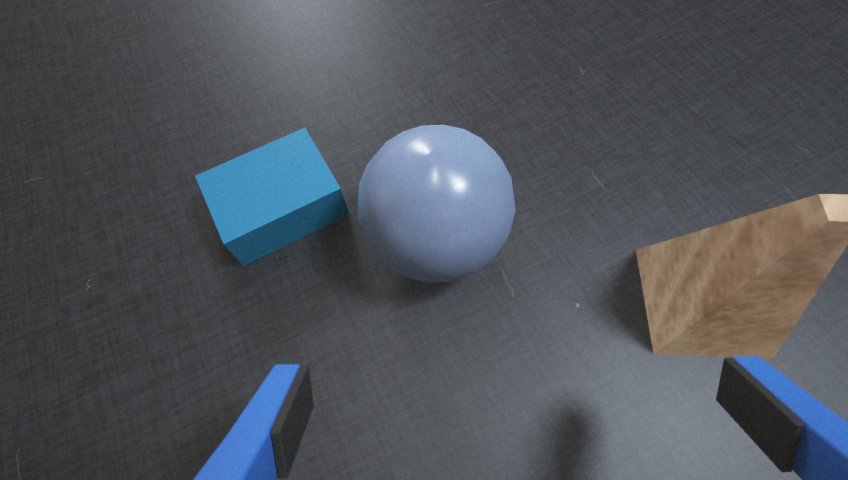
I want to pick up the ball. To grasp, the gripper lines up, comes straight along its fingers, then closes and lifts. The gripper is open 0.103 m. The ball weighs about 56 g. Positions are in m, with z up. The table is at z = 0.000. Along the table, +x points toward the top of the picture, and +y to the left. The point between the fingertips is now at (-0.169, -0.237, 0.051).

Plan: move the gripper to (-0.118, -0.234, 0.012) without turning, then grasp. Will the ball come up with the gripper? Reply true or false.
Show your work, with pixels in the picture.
Open fingertips: (342, 265) and (617, 259)
Their height above the table: 0.012 m
Way in: clear.
The fingers overlap it by 0.022 m from their tips.
They only catch its edge, so the first finger pushes it aside.
Answer: false

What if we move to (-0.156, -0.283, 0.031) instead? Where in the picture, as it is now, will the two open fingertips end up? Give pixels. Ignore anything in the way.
(480, 352) and (825, 346)

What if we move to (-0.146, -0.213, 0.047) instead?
(238, 305) and (599, 297)
